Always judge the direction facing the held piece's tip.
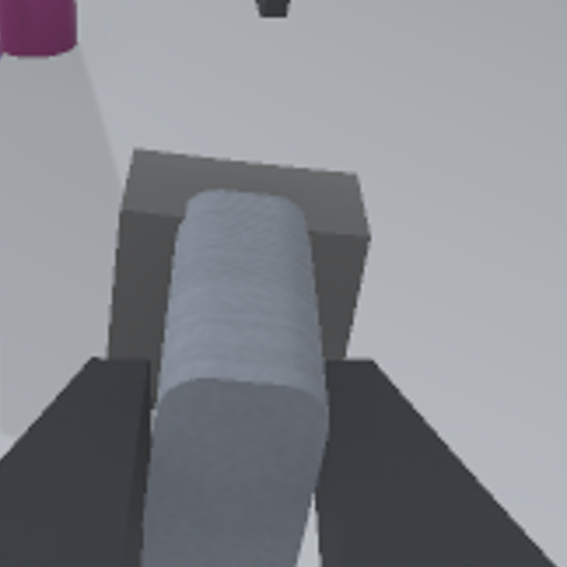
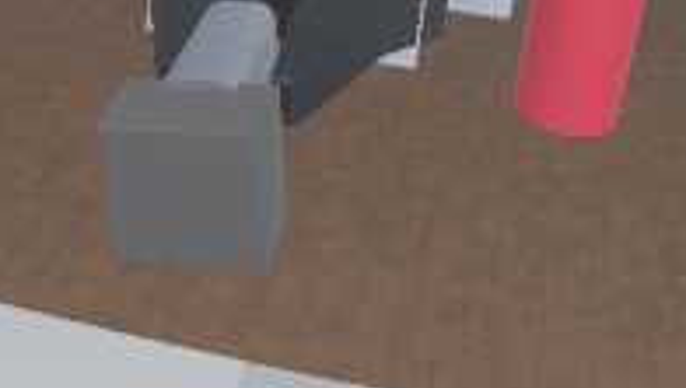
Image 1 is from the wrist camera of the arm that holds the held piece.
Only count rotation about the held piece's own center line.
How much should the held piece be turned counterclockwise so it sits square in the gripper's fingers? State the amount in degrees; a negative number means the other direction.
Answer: -7
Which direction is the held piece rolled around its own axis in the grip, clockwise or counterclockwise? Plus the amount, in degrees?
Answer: 7 degrees counterclockwise
